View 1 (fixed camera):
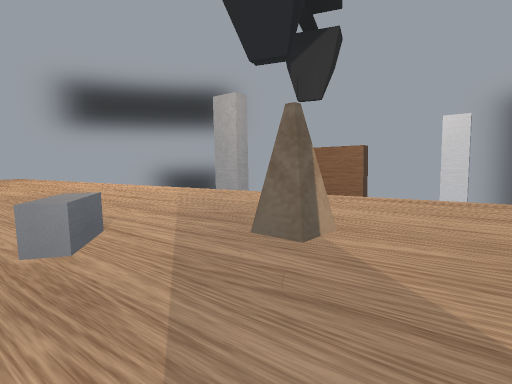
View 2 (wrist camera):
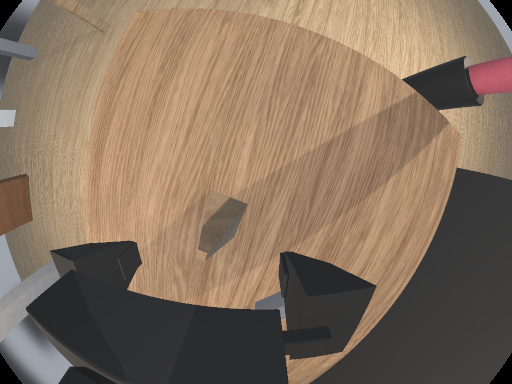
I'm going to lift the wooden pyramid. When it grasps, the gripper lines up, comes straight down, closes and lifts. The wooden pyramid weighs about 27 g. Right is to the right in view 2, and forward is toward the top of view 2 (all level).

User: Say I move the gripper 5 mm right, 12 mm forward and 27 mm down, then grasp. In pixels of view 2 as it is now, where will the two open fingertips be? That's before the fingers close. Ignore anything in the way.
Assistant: (161, 221) and (283, 225)

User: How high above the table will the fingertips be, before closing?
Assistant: 59 mm

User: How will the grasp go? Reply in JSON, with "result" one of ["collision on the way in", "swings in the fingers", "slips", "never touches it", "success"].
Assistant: {"result": "slips"}

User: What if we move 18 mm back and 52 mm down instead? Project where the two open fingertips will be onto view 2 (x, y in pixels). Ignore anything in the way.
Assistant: (174, 242) and (271, 246)

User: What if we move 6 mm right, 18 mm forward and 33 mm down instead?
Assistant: (164, 210) and (284, 213)
